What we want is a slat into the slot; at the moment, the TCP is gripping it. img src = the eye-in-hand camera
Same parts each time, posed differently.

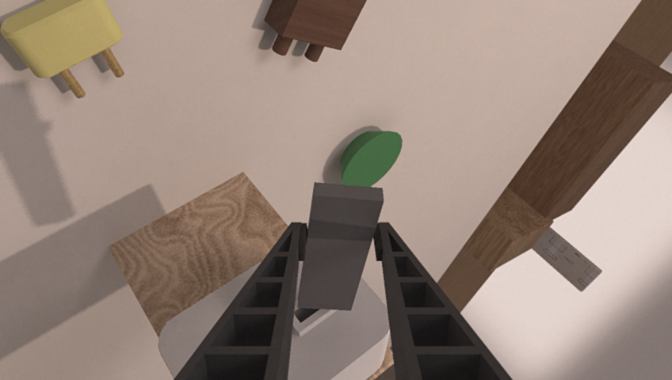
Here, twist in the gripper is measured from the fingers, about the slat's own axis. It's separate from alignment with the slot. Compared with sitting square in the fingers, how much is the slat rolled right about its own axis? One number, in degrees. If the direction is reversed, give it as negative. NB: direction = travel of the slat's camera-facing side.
0
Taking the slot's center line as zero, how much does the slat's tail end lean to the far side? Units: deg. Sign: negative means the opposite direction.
+6
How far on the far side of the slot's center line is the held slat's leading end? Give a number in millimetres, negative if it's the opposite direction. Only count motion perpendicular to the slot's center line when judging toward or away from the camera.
-4.3
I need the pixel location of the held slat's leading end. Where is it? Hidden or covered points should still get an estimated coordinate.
(324, 303)
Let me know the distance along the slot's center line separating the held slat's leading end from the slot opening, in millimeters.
8.1

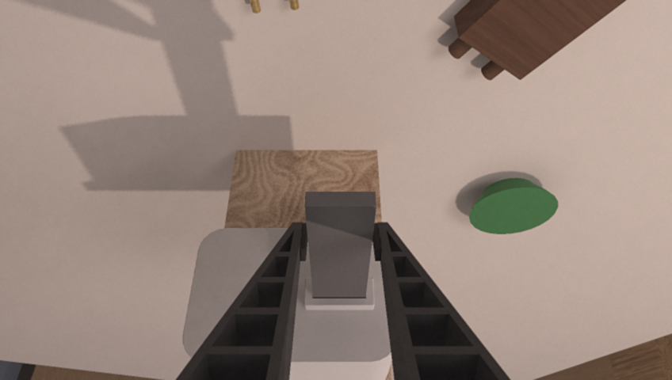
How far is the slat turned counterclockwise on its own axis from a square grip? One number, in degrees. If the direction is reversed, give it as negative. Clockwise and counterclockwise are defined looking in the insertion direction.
0
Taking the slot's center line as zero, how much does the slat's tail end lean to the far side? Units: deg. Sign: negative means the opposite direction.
0
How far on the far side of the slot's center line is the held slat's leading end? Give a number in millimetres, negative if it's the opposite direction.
0.0
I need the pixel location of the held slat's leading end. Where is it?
(339, 290)
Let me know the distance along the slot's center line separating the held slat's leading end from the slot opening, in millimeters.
0.4

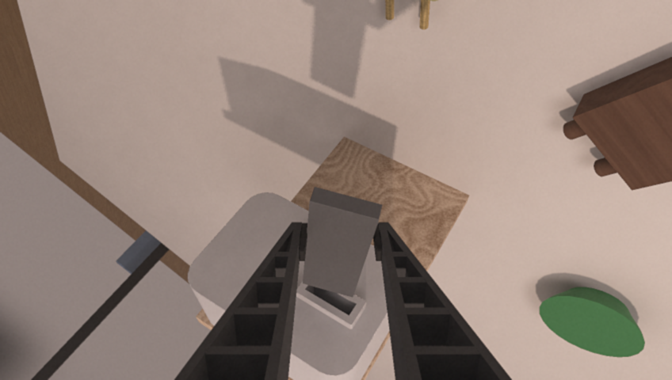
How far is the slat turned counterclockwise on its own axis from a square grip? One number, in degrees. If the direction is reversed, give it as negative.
-14
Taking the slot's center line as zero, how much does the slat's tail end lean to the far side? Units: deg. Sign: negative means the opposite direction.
-4
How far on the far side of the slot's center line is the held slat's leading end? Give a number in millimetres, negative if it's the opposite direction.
+2.9
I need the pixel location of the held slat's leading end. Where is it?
(329, 284)
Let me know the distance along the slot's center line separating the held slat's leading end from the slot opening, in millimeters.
6.9

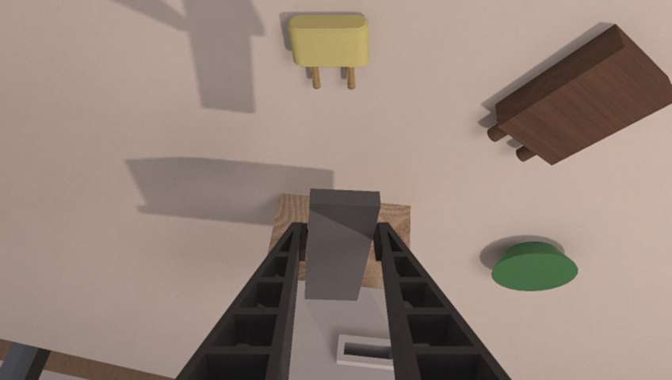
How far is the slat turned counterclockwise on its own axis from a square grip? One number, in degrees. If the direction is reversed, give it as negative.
0
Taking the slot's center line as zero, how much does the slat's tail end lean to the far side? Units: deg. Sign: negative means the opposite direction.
+2
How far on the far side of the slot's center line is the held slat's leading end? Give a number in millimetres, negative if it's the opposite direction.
+9.4
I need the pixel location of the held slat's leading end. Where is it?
(331, 293)
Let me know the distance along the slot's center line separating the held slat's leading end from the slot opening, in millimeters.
40.7

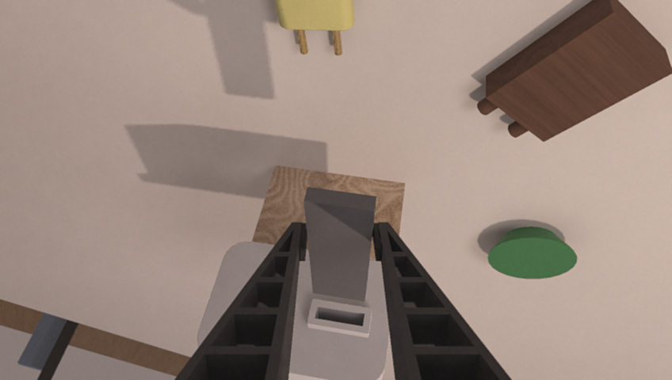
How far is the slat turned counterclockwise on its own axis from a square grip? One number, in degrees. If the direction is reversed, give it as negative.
-10
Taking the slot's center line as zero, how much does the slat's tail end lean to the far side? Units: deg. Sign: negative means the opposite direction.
0
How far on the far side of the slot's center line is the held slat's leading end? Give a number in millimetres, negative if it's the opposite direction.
0.0
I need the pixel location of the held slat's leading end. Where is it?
(339, 291)
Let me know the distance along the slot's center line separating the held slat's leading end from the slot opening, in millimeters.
29.6
